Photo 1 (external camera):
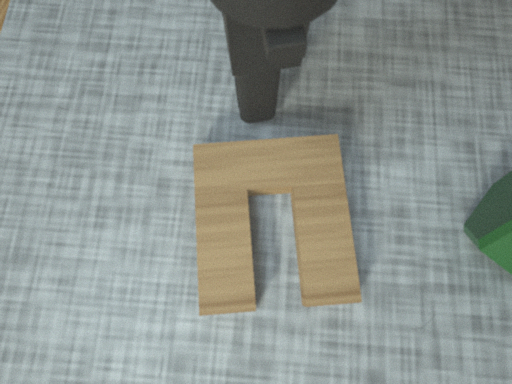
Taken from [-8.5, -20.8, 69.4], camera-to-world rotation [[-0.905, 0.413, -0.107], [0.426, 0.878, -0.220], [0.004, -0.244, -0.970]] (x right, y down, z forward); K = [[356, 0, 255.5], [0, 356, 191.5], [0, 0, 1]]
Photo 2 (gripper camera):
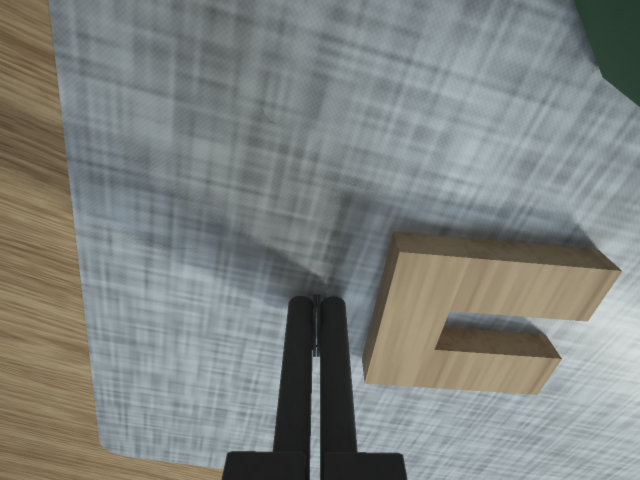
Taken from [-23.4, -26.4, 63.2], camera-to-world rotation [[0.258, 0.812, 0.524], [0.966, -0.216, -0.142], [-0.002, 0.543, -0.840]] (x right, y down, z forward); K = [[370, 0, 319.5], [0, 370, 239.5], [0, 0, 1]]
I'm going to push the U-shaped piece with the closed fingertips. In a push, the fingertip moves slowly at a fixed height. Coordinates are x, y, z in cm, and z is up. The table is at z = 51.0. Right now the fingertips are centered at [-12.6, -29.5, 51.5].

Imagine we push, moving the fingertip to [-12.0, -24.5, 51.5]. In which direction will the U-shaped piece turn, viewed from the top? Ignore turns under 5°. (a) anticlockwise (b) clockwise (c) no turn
b
